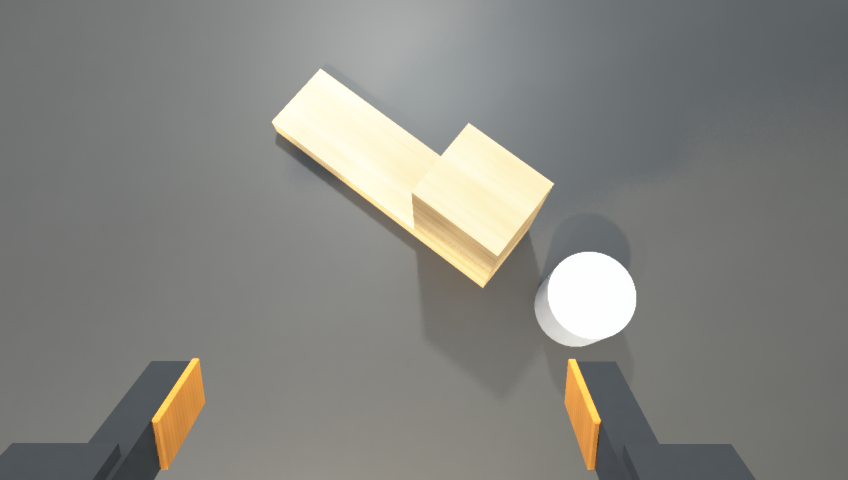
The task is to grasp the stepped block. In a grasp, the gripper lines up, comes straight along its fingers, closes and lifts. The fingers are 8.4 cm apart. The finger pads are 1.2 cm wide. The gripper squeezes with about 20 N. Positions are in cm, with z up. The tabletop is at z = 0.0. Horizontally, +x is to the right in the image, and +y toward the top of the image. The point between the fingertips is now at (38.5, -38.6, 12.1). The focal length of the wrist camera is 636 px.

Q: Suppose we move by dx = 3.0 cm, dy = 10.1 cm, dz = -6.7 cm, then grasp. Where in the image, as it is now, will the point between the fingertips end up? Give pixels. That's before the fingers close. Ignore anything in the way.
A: (480, 111)

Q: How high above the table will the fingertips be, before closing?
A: 5.4 cm

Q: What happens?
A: It slips out of the fingers as they lift.

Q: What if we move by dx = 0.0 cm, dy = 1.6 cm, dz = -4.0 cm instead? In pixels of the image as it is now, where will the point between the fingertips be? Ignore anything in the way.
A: (393, 332)

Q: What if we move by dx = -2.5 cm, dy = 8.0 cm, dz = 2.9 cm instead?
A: (265, 3)

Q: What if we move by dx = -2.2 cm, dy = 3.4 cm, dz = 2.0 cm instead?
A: (279, 216)

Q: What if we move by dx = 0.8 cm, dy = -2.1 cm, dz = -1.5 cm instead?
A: (419, 471)

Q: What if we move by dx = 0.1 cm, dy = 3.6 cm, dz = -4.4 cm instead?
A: (398, 270)

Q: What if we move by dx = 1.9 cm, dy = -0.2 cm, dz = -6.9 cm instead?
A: (455, 395)

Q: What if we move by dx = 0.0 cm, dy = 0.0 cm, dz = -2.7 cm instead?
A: (390, 384)

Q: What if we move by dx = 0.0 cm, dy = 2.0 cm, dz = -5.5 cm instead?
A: (395, 323)
